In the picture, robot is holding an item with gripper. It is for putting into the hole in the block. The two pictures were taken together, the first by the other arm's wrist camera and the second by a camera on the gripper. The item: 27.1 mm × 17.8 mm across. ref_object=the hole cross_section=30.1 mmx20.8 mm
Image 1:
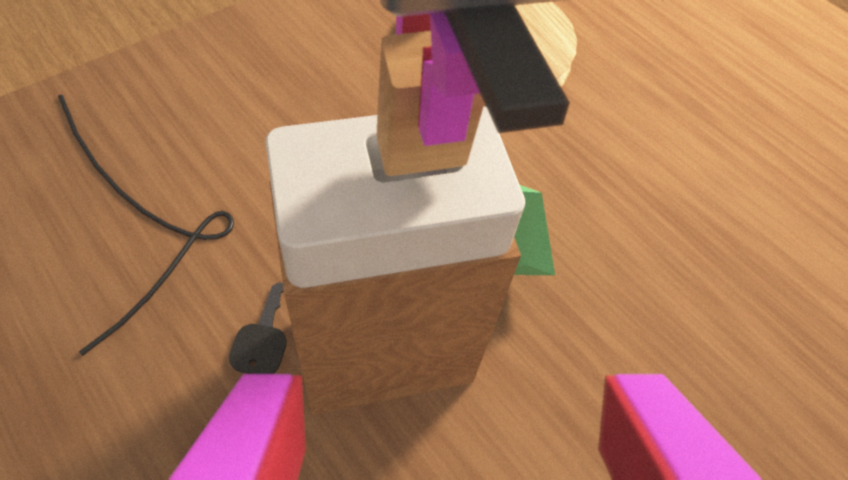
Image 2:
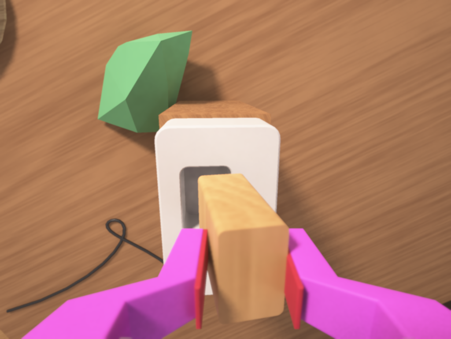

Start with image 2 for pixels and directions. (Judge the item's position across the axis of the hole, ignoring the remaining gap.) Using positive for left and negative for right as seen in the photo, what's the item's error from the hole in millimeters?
-5.7 mm
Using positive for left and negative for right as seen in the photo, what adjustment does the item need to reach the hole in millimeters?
+5.7 mm
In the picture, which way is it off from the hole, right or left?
right
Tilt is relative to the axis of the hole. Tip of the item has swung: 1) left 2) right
1
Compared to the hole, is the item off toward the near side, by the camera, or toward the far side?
Toward the near side, 0.6 mm.
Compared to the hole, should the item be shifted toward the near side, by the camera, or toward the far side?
Toward the far side, 0.6 mm.
